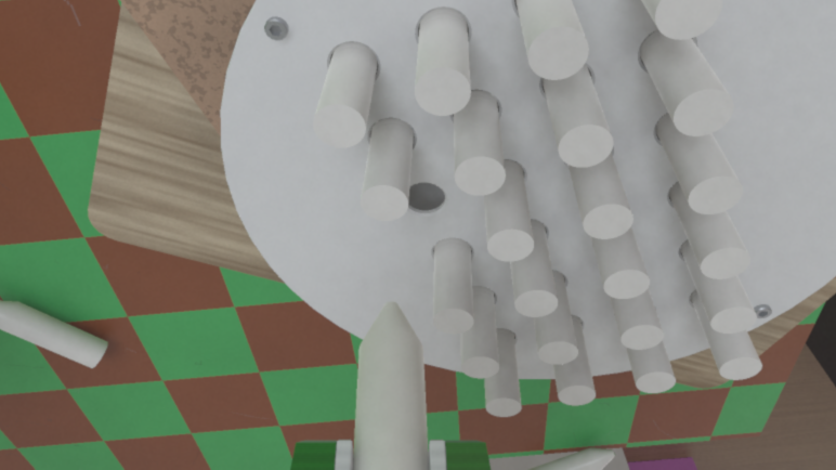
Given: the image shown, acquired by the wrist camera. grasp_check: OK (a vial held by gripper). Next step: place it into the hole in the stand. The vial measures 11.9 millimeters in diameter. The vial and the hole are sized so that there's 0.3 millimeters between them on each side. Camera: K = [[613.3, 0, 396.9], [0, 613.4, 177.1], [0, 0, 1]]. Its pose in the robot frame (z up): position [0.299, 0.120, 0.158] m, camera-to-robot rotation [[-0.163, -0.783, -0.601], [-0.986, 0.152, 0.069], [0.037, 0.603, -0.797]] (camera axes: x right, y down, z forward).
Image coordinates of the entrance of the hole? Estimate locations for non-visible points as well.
(424, 199)

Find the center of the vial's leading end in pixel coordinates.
(391, 306)

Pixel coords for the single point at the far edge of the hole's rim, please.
(423, 214)

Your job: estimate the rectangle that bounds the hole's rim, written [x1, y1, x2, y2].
[403, 184, 445, 215]

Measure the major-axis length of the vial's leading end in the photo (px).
15

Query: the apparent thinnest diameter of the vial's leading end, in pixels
10

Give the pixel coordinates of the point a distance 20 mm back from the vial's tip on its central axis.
(391, 394)

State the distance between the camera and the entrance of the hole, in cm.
18.7 cm

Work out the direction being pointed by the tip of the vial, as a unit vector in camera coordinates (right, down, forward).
[0.00, -0.60, 0.80]

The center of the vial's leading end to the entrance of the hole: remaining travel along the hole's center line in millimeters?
61.8 mm

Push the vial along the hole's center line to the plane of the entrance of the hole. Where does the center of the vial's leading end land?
(406, 128)

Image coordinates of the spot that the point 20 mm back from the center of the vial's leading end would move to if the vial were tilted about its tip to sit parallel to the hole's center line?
(383, 397)

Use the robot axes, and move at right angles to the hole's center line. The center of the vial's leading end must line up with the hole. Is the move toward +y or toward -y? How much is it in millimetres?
1.3 mm -y

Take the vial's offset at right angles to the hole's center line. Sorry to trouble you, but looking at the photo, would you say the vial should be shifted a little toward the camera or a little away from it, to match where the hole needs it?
away

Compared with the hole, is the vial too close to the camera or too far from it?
Too close

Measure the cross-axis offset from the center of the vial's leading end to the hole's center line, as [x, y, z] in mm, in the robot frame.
[-26.6, -1.3, -0.6]

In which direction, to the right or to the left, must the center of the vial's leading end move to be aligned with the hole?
Right

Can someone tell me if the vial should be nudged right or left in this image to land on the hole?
It should be nudged right.

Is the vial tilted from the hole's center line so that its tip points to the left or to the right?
Left

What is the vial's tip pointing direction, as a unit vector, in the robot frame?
[-0.01, -0.03, -1.00]

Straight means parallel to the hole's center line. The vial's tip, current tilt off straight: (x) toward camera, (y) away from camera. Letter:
y

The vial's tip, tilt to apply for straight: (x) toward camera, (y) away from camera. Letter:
x
